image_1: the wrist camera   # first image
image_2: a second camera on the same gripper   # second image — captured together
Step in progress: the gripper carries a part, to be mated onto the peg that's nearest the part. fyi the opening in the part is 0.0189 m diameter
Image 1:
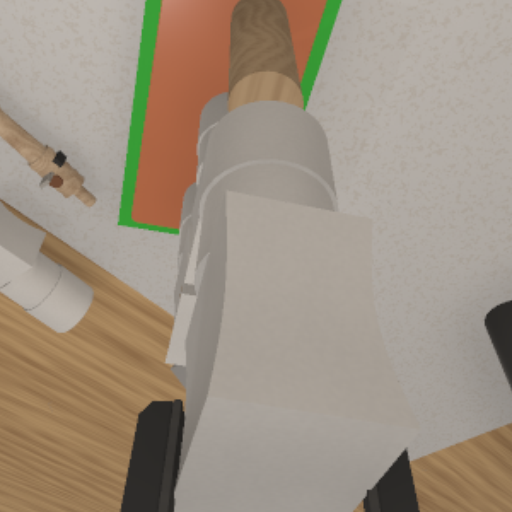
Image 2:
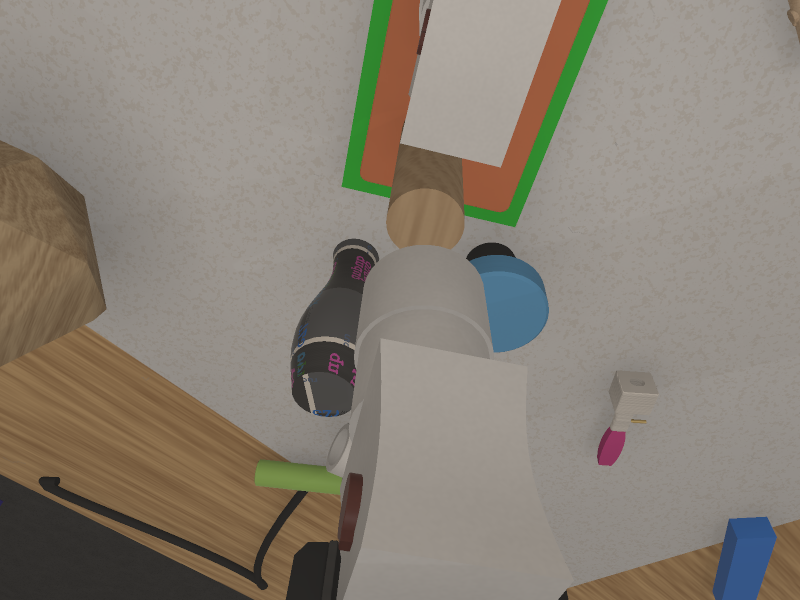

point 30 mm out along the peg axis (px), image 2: (420, 301)
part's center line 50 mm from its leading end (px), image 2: (423, 512)
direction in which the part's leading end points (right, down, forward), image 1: [0.04, -0.60, 0.80]

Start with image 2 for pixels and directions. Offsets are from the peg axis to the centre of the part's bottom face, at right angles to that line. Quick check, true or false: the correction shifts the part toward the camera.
True

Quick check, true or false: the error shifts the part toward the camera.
False
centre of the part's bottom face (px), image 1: (267, 152)
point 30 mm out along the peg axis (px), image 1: (271, 178)
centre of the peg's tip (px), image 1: (265, 105)

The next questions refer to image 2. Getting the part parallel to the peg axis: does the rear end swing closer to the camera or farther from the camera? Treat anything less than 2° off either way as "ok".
ok
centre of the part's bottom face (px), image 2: (423, 296)

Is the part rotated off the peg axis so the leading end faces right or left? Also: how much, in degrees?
left, 2°
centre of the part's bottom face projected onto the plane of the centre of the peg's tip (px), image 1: (263, 95)
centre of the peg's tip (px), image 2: (425, 224)
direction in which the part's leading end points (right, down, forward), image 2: [0.04, -0.60, 0.80]
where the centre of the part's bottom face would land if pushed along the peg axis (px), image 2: (427, 234)
